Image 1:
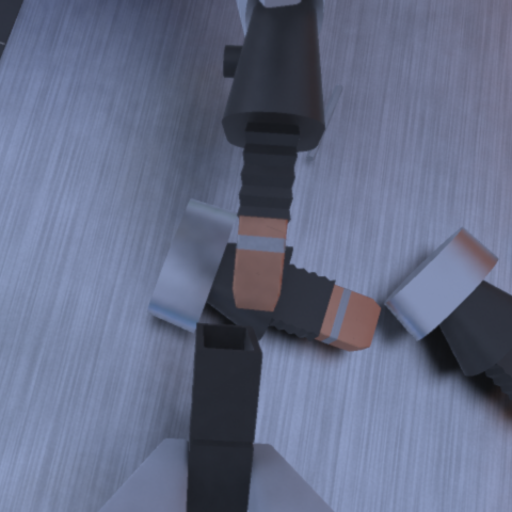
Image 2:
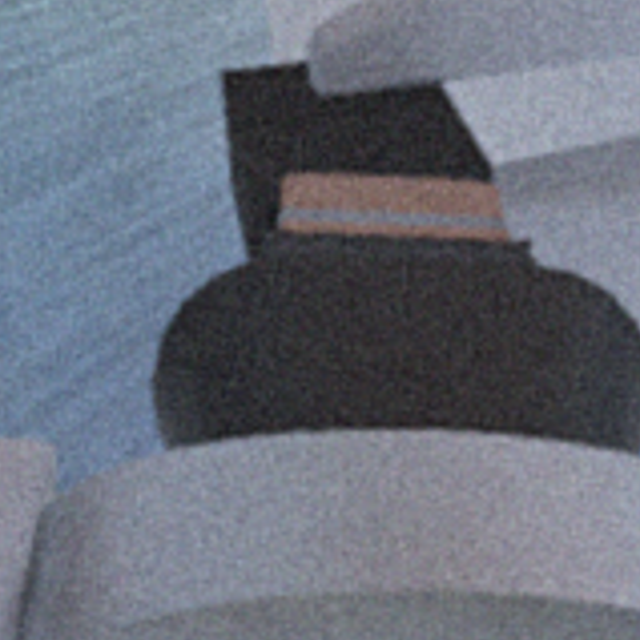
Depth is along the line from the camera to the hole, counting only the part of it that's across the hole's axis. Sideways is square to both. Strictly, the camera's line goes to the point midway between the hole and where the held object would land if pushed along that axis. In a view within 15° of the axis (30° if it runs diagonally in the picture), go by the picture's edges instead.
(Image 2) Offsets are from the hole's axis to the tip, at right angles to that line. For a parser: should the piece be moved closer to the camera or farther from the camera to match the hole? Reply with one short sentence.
It should be moved farther from the camera.
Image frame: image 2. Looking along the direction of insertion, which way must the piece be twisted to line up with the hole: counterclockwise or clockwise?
counterclockwise
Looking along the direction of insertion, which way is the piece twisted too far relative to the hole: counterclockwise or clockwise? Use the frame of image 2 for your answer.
clockwise
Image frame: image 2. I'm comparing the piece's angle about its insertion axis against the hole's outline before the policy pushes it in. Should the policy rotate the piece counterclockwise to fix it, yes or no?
Yes.
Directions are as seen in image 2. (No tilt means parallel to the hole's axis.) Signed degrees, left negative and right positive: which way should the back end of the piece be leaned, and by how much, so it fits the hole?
+6°
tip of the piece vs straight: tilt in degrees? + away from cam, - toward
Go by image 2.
+3°
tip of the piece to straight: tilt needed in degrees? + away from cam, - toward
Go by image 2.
-3°
